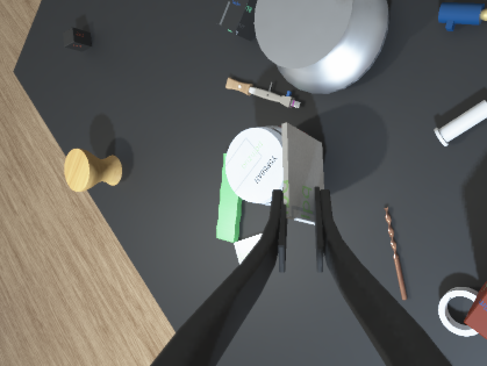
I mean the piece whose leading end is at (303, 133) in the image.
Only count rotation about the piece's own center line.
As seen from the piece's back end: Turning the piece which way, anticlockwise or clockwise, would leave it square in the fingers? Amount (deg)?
Clockwise, 31.9°
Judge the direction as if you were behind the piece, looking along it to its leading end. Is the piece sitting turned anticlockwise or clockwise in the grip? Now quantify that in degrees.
Anticlockwise, 31.9°
